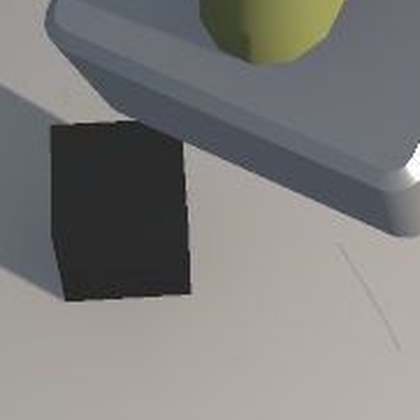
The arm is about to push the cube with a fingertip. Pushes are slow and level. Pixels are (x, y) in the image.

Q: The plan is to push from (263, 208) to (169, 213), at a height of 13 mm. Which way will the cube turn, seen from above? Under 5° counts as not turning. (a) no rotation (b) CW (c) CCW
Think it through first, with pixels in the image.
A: In the image, it goes mostly left.
The center of mass is at (122, 211). Projected to the push's height, it's at (122, 216).
The push's line passes through the center of mass.
Pushing left, through the center of mass, slides it with almost no turn.
Answer: a
